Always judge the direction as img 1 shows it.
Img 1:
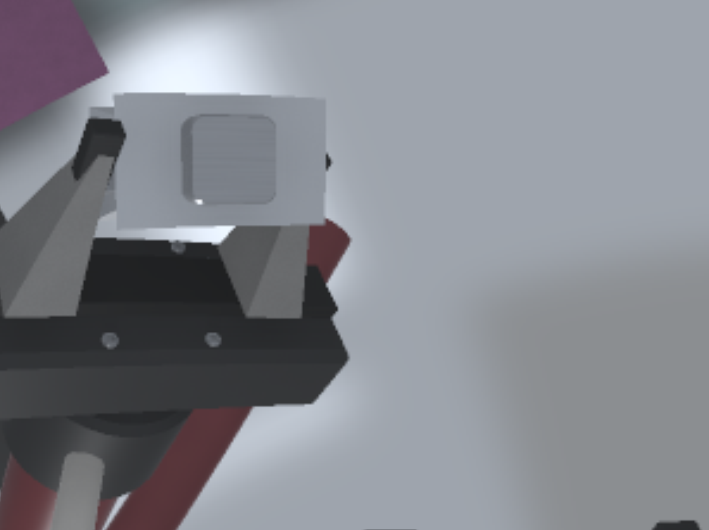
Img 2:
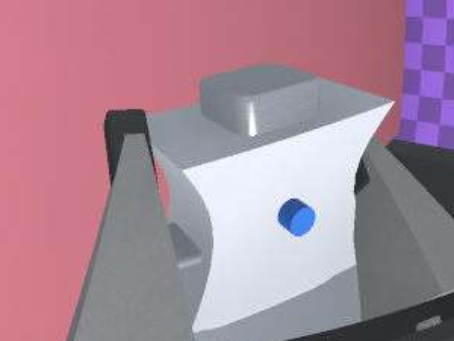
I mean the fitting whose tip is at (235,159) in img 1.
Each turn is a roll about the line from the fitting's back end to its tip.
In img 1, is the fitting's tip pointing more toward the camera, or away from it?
Toward
